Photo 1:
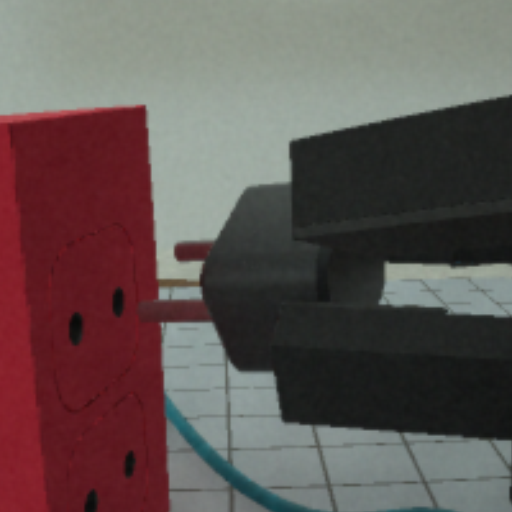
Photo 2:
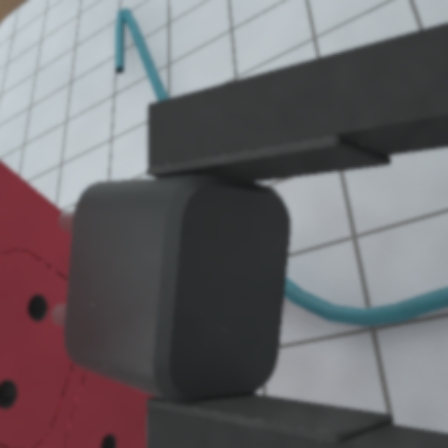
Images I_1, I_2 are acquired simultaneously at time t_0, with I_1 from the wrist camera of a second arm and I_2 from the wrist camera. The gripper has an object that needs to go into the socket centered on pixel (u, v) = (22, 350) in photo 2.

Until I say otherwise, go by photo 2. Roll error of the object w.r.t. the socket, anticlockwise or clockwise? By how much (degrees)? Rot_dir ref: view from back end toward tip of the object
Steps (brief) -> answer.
Across its tip, its midline runs from (58, 324) to (66, 210)
Matched to the socket, that would run from (37, 318) to (86, 218)
So it's rolled about 26° anticlockwise
=> anticlockwise, 26°
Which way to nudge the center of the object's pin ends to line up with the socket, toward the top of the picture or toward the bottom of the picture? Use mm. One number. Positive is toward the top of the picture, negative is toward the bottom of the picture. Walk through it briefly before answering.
Tip at (62, 267), socket at (22, 350)
Gap along the axis ≈ 5.9 mm
Pushed straight in, it lands at (42, 268)
Its miss has a component of 83.0 px toward the top of the picture
Scale that way ≈ 4.83 px/mm
Offset = 83.0 / 4.83 = 17.2 mm
=> -17.2
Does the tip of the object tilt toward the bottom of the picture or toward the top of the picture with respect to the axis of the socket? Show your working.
Tip at (62, 267)
30 mm back along its center line: (172, 283)
If it were straight, that would be at (193, 264)
The difference has a component of 21.2 px toward the bottom of the picture
At about 6.14 px/mm, that's 21.2 / 6.14 = 3.5 mm
Its back end leans asin(3.5 / 30) = 7° that way, so its tip points toward the top of the picture
=> up
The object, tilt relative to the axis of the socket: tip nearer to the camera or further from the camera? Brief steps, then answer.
Tip at (62, 267)
30 mm back along its center line: (172, 283)
If it were straight, that would be at (193, 264)
The difference has a component of 17.0 px nearer to the camera
At about 3.58 px/mm, that's 17.0 / 3.58 = 4.7 mm
Its back end leans asin(4.7 / 30) = 9° that way, so its tip points further from the camera
=> further
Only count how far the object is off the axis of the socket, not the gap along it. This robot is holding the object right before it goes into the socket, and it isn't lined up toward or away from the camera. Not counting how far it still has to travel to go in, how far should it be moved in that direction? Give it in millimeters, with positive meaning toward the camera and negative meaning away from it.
+4.5 mm
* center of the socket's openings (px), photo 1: (98, 314)
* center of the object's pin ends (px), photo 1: (160, 280)
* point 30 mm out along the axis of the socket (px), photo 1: (255, 321)
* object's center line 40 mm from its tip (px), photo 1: (350, 273)
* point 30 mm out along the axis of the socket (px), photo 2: (143, 366)
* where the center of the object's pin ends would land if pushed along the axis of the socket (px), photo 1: (133, 280)
